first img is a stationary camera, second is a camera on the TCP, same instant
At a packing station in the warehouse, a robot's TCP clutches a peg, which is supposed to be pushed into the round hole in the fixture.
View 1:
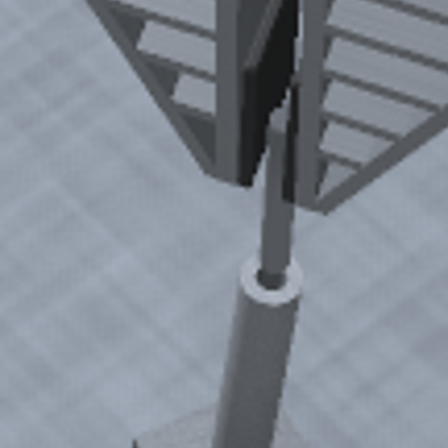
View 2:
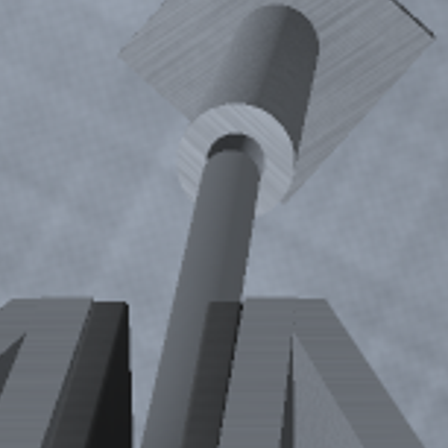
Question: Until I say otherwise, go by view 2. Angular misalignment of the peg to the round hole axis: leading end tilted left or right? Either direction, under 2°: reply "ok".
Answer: ok
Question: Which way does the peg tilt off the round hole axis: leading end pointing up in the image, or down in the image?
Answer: up
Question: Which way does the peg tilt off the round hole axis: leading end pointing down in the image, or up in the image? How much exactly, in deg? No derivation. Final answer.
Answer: 11° up
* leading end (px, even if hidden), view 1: (274,261)
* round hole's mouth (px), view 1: (271,277)
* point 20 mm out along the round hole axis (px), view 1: (286,197)
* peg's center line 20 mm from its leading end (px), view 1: (279,204)
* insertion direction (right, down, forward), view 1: [-0.01, 0.58, 0.81]
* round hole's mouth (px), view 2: (235,162)
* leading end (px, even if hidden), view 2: (231,175)
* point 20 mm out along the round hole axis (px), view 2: (212,230)
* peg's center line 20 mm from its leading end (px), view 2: (206,308)
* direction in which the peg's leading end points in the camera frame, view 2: [0.00, -0.23, 0.97]
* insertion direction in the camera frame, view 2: [0.00, -0.03, 1.00]
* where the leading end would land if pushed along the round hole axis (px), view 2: (235,162)
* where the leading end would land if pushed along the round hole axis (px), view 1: (271,277)
